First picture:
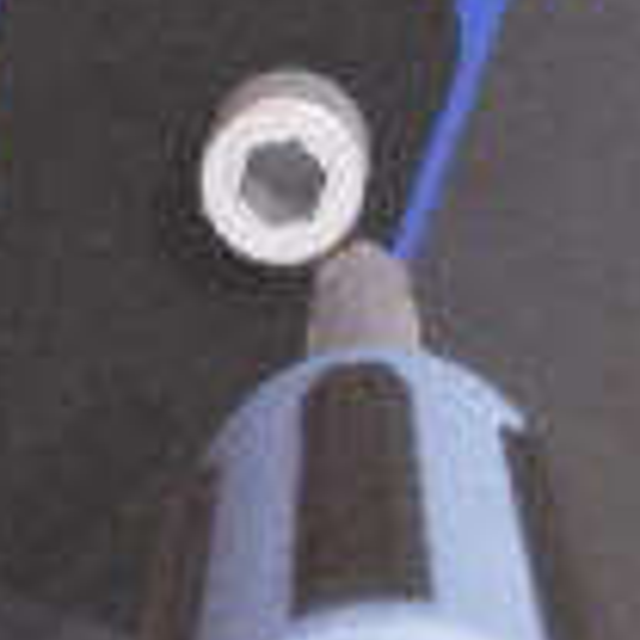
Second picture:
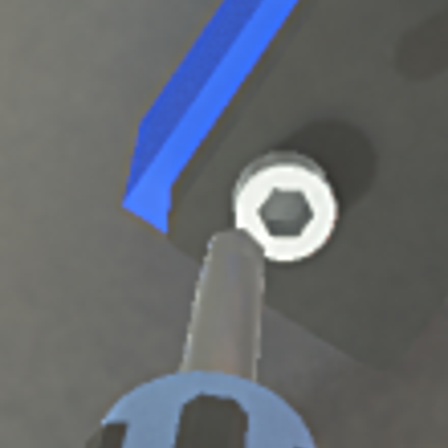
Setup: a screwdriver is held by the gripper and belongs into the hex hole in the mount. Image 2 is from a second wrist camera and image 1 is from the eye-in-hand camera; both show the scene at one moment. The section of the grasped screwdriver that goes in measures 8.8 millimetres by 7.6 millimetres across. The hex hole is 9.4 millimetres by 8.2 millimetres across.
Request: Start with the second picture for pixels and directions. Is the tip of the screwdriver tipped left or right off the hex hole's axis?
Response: right
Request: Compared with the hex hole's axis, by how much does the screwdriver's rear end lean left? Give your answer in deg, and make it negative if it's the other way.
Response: 4.4
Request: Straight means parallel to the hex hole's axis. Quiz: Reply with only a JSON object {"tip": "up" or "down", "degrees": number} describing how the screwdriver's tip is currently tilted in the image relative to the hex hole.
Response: {"tip": "up", "degrees": 6.9}
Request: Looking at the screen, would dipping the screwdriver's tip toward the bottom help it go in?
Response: Yes
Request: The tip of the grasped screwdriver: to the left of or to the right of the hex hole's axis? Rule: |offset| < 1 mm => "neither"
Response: left
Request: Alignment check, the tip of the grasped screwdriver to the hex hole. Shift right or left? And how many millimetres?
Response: right, 9 mm
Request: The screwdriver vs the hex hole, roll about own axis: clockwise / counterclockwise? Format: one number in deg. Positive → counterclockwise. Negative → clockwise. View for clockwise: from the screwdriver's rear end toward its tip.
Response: 18.1
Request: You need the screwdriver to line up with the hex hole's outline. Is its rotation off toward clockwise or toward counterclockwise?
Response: It's off toward counterclockwise.
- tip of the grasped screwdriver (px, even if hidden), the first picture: x=361, y=289
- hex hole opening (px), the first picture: x=282, y=183
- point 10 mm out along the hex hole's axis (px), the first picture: x=274, y=222
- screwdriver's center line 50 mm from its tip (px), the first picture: x=370, y=501
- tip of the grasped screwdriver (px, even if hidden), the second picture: x=235, y=253
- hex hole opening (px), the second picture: x=286, y=213
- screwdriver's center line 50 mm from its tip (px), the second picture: x=210, y=431
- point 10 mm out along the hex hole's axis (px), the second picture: x=289, y=230
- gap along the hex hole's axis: 27 mm
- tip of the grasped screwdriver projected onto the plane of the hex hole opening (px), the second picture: x=231, y=205
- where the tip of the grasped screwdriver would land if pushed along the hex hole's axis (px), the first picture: x=371, y=176
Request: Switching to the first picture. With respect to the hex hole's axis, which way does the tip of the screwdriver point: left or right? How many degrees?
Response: left, 1.6°
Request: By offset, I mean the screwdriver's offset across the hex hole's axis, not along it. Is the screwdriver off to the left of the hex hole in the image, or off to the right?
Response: It's off to the right.
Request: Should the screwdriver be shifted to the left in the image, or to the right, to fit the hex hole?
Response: It should be shifted to the left.
